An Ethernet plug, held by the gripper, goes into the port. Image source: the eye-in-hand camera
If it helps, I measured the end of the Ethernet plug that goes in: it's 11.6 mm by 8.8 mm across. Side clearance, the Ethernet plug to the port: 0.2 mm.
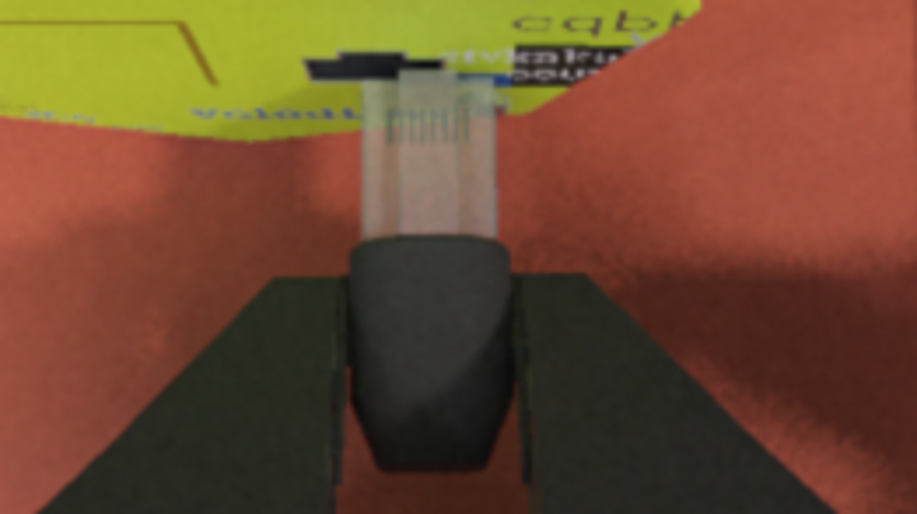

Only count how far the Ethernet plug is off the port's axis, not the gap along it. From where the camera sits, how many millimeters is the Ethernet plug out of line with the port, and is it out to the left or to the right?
4.8 mm, to the right

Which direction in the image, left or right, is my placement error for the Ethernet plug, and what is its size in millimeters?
Right, 4.8 mm

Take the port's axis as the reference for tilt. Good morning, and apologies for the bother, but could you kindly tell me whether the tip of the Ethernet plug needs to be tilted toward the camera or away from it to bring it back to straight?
Toward
